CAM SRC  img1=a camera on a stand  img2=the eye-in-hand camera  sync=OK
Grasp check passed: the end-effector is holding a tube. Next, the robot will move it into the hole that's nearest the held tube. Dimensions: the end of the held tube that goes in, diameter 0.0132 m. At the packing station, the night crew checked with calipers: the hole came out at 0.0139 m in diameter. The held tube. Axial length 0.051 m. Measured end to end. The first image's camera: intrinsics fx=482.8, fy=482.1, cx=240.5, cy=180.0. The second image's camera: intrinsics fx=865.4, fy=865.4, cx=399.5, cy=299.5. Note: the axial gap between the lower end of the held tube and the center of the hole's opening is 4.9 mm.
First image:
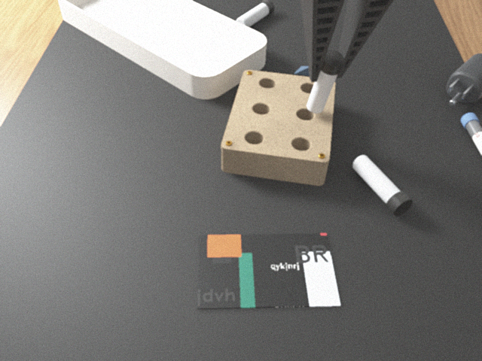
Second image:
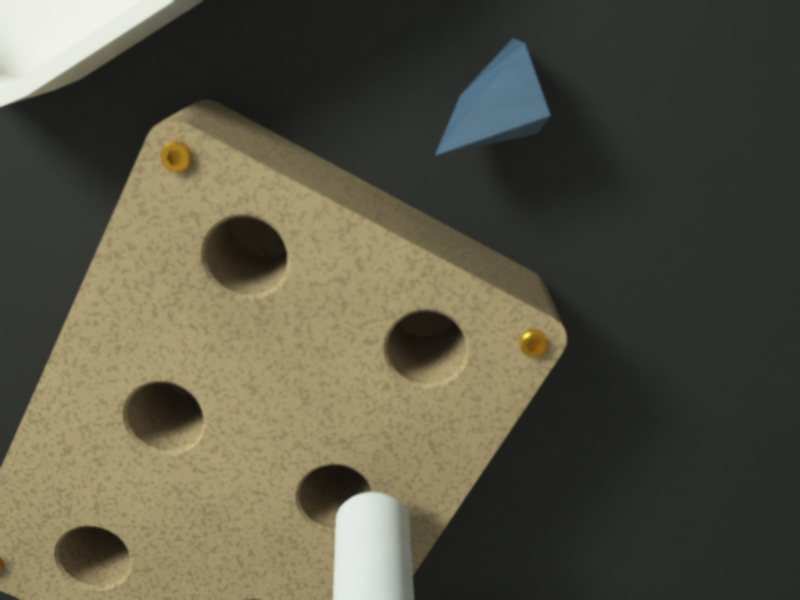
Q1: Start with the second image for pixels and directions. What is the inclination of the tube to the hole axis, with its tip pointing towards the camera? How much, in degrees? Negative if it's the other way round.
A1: 11

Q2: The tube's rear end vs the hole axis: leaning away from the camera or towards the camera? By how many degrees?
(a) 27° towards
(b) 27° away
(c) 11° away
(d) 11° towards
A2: c

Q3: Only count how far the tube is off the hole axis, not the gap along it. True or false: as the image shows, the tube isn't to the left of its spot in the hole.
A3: True
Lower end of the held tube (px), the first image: [315, 107]
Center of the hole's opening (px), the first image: [305, 114]
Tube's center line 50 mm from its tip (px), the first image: [333, 59]
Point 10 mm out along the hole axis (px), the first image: [307, 103]
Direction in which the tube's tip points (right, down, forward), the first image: [-0.13, 0.55, 0.83]
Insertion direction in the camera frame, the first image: [-0.02, 0.68, 0.73]
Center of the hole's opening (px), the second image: [335, 498]
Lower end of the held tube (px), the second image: [372, 516]
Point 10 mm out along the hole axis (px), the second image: [330, 530]
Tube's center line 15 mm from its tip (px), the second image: [373, 581]
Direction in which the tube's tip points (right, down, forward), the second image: [-0.04, -0.52, 0.85]
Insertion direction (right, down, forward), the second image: [0.01, -0.35, 0.94]
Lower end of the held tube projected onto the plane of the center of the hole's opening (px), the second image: [373, 500]
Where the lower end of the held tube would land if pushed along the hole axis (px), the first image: [314, 112]

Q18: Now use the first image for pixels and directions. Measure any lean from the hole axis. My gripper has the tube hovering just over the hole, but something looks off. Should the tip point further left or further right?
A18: Further right.

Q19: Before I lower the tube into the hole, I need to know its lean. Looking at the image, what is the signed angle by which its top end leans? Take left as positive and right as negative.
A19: -8°
